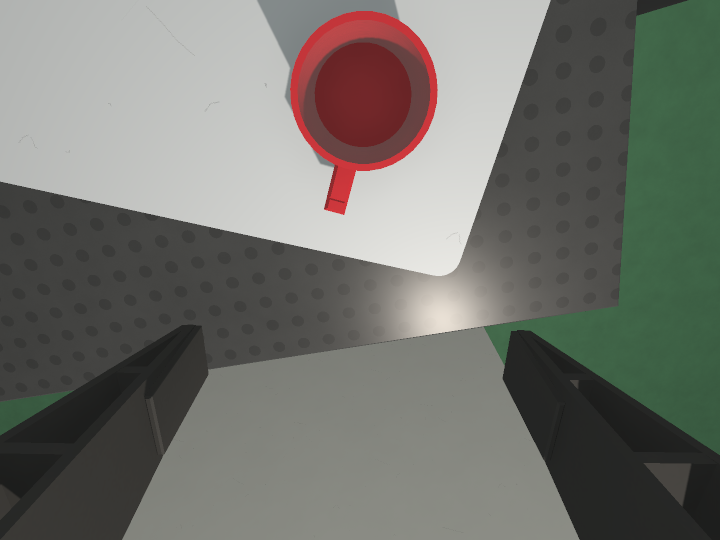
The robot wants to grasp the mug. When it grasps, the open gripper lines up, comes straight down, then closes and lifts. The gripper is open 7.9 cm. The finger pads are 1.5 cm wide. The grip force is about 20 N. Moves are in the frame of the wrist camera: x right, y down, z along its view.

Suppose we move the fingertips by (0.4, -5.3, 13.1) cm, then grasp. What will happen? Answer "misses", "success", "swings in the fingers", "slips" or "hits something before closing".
success

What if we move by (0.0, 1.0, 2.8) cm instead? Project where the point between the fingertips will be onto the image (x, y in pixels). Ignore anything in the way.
(357, 366)

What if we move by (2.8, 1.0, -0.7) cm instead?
(467, 399)

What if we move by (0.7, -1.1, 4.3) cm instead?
(376, 300)

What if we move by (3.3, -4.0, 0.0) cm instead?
(480, 201)
